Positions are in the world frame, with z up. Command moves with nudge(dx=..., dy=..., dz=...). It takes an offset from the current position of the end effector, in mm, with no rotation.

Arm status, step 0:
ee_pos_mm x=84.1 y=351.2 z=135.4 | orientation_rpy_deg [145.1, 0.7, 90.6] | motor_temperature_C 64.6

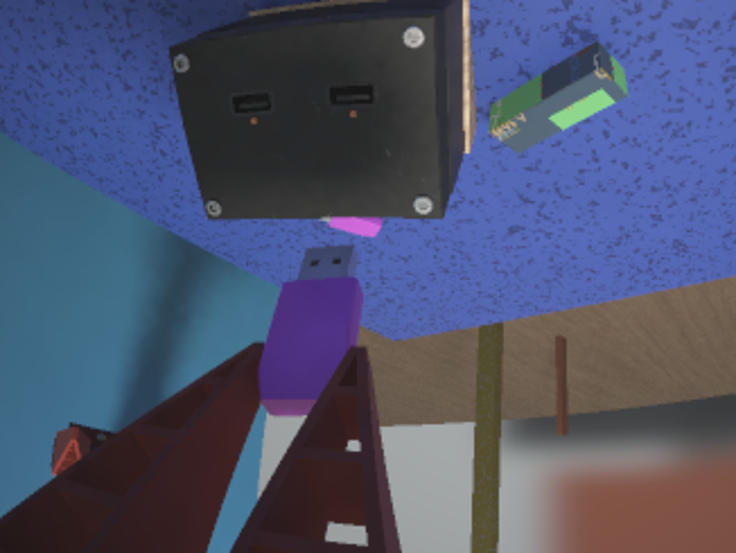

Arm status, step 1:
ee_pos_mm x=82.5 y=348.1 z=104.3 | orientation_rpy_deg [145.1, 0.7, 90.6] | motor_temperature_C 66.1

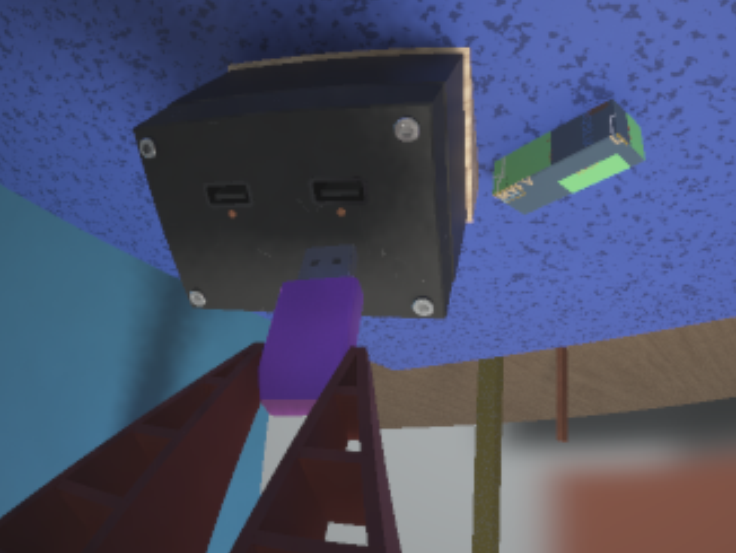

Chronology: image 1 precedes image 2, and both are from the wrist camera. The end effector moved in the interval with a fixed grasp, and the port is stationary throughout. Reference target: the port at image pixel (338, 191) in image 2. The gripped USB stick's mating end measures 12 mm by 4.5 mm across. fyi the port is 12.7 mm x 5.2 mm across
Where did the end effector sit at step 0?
x=84.1 y=351.2 z=135.4
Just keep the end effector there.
nudge(dx=0.0, dy=0.0, dz=0.0)
